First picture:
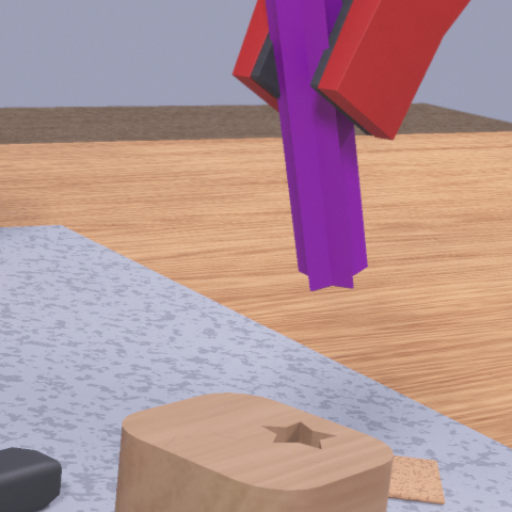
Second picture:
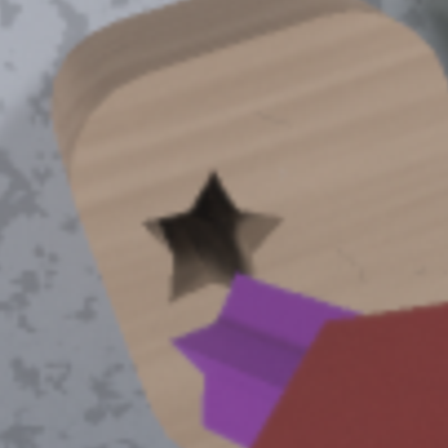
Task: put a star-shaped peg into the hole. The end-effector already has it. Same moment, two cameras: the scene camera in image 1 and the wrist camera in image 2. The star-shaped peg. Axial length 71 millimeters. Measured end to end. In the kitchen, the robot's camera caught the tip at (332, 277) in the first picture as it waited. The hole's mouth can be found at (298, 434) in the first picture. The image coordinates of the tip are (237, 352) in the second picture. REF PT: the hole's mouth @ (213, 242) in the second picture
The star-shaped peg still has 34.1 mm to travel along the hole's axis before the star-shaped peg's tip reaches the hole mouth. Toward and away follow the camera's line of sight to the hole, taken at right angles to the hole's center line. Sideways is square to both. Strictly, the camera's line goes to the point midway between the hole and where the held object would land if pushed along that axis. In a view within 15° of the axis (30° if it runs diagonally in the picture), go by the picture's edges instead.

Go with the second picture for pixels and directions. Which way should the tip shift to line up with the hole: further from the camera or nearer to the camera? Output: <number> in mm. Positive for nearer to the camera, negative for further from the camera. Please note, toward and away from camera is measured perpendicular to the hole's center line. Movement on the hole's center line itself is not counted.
-2.1

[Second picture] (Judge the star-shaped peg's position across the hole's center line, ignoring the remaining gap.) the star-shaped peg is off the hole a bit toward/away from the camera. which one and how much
toward, 2.1 mm

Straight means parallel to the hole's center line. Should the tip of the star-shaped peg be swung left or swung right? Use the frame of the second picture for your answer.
It should be swung right.

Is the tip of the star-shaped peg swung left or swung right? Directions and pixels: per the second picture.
It's swung left.
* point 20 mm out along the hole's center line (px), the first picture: (309, 343)
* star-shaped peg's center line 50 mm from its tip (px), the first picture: (308, 51)
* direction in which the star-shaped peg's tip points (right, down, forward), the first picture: [0.16, 0.87, 0.46]
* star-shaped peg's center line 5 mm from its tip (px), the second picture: (266, 364)
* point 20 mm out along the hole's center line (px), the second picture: (248, 303)
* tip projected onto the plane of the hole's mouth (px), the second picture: (179, 240)
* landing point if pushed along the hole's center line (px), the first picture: (314, 434)
